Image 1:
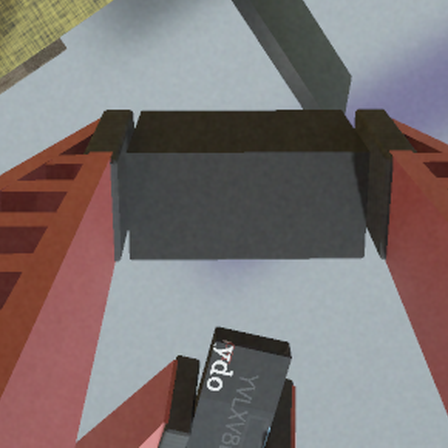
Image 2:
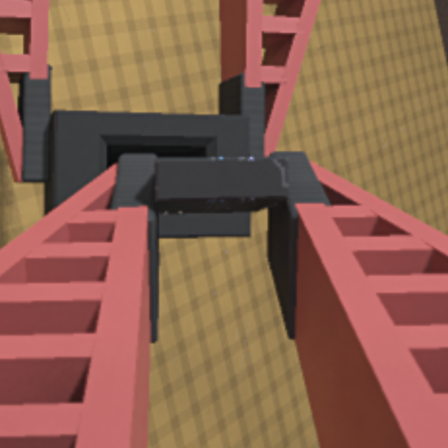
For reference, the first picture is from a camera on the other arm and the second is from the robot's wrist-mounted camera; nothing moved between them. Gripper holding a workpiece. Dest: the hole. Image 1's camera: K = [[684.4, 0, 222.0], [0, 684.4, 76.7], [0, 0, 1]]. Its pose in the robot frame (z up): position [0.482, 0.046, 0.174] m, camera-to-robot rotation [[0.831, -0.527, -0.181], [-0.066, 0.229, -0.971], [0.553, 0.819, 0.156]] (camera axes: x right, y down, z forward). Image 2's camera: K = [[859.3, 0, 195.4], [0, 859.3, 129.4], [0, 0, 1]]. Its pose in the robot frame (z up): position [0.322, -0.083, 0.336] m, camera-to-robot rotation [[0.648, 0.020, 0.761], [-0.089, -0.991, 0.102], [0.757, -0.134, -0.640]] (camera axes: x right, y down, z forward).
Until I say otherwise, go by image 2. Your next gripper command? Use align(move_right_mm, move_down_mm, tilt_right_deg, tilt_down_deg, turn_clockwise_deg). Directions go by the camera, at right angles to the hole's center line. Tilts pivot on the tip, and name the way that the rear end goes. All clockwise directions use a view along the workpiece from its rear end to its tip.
align(-1.8, -7.0, 14, 0, 1)
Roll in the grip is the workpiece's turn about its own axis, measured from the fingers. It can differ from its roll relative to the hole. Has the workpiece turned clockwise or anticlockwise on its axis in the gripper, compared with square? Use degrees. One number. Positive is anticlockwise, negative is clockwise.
0
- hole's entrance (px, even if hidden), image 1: [248, 231]
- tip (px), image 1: [253, 340]
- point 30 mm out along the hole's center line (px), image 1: [246, 371]
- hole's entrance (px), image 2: [159, 169]
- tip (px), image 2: [207, 197]
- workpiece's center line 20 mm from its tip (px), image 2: [213, 190]
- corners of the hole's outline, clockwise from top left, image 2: [107, 143], [208, 145], [209, 194], [107, 193]
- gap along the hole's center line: 27.8 mm
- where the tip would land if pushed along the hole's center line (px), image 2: [168, 204]
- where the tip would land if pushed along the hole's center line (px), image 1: [255, 215]
